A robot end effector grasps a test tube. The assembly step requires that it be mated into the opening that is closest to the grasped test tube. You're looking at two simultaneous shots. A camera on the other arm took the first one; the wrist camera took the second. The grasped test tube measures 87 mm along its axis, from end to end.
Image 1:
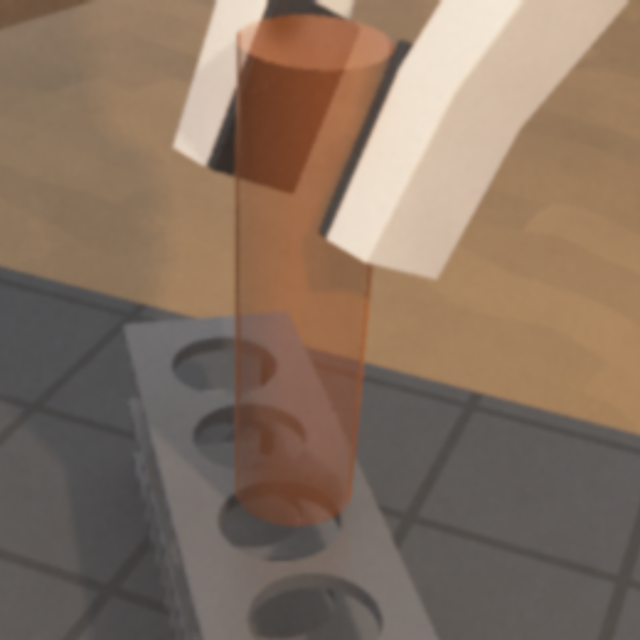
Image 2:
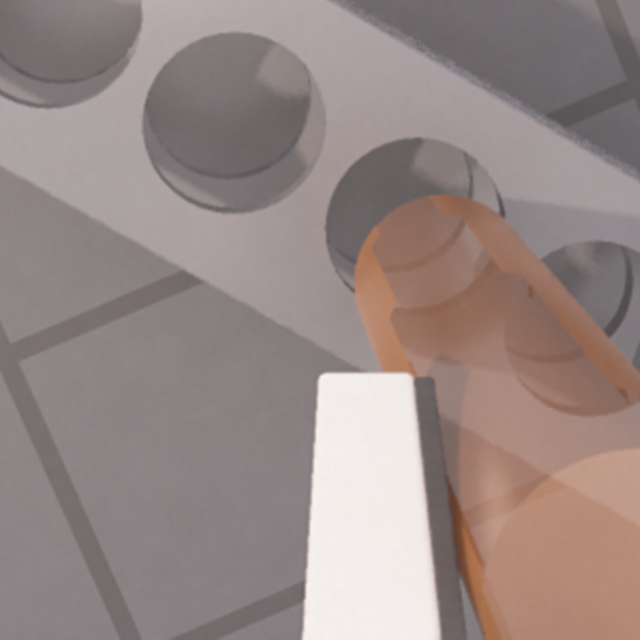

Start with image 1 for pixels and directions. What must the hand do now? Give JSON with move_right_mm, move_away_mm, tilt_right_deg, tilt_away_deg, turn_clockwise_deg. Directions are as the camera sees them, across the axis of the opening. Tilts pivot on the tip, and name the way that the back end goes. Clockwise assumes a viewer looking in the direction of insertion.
{"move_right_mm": -2.5, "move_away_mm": -7.1, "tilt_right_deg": 0, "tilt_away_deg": 0, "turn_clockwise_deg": 0}
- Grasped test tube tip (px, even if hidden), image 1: (293, 491)
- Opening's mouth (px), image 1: (279, 519)
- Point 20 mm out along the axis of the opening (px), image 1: (282, 438)
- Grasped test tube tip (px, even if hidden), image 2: (440, 279)
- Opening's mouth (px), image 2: (415, 227)
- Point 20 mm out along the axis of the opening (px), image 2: (442, 267)
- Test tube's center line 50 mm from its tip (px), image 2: (524, 418)
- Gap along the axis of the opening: 1.7 mm
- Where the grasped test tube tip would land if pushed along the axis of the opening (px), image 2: (438, 275)
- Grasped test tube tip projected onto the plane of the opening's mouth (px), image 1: (292, 497)

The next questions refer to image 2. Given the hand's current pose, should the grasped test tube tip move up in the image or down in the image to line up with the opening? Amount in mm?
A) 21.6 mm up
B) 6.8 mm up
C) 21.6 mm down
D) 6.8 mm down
B

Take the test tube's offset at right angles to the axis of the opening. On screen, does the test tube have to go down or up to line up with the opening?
Up
